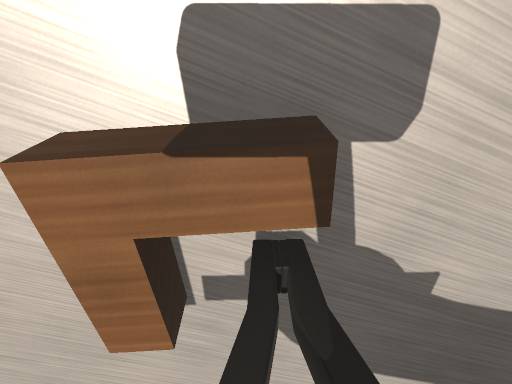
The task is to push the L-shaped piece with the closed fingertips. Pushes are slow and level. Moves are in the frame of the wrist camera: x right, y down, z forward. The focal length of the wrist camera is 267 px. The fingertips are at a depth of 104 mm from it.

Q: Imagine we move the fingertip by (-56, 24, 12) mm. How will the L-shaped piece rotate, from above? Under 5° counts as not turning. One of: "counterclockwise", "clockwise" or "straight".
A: clockwise

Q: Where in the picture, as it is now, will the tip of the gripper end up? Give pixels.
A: (146, 300)

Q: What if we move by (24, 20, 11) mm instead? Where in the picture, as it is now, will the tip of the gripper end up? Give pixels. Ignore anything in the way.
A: (331, 291)
